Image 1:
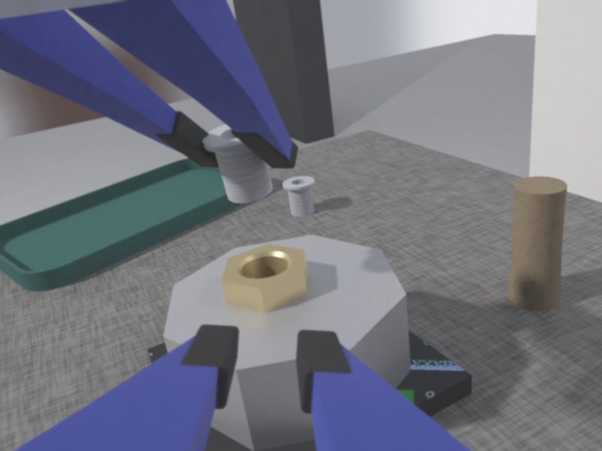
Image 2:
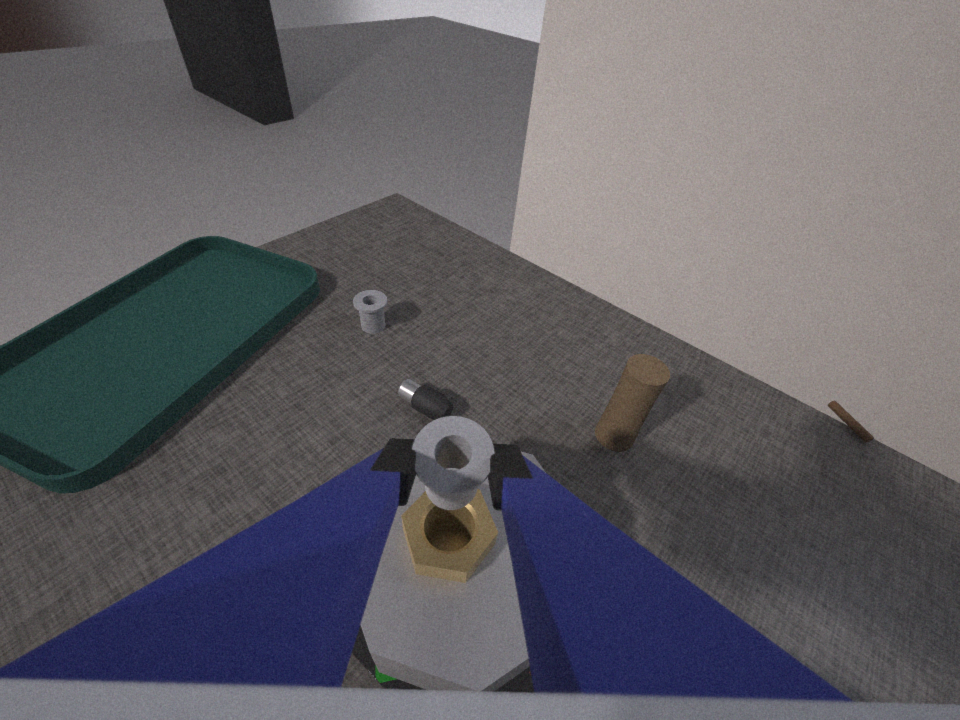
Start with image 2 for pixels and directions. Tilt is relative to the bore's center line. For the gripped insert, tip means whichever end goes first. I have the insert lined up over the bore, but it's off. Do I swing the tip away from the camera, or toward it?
Toward the camera.
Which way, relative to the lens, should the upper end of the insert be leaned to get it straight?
Away from the lens
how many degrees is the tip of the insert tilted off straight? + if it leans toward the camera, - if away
-8°
